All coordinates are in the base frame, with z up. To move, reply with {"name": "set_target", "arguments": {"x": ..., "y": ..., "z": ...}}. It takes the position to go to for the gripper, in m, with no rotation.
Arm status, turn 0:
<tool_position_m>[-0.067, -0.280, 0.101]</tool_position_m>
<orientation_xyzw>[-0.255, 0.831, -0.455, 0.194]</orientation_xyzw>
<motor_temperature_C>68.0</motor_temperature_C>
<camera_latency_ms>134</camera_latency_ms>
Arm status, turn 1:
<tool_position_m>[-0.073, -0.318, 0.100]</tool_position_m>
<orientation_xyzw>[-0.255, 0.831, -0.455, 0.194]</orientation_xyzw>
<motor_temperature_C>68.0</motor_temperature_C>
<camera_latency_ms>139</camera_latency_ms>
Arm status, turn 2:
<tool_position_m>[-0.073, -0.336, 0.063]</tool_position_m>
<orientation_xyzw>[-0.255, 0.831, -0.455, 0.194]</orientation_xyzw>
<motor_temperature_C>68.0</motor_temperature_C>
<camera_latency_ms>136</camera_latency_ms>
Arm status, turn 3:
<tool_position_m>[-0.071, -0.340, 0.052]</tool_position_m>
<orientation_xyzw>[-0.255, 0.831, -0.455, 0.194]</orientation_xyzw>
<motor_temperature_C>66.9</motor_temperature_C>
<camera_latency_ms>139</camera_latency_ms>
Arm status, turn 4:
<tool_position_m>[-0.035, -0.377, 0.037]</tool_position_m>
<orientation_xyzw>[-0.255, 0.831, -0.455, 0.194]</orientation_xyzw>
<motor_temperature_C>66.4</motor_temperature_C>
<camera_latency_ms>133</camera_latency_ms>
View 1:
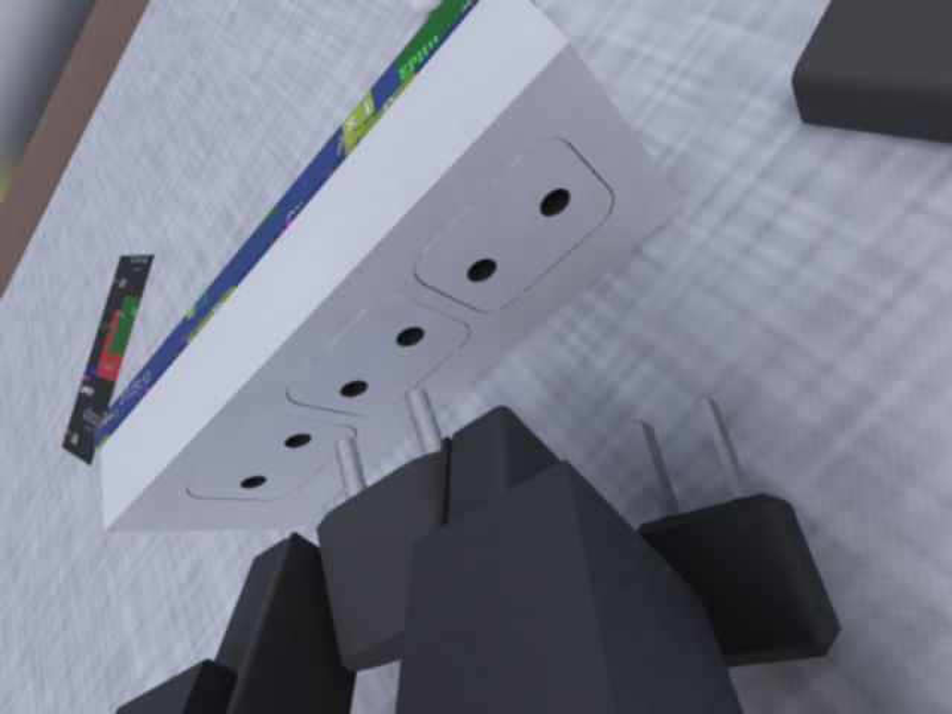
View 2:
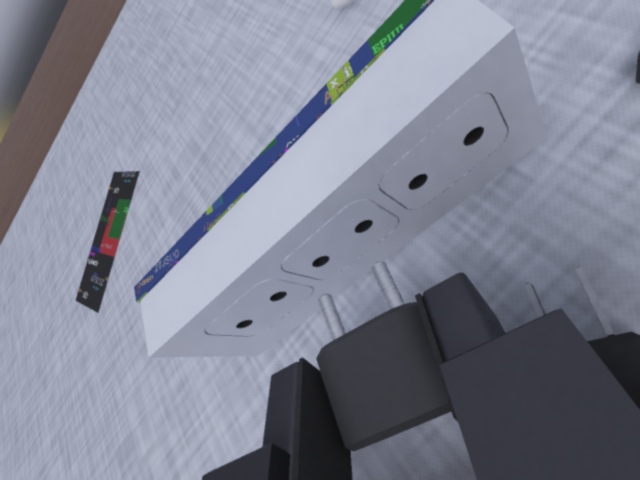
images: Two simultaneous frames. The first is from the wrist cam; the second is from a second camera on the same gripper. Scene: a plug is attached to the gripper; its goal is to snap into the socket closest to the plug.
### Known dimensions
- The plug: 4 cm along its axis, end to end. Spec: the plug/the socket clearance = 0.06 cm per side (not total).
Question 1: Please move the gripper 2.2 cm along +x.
{"name": "set_target", "arguments": {"x": -0.013, "y": -0.377, "z": 0.037}}
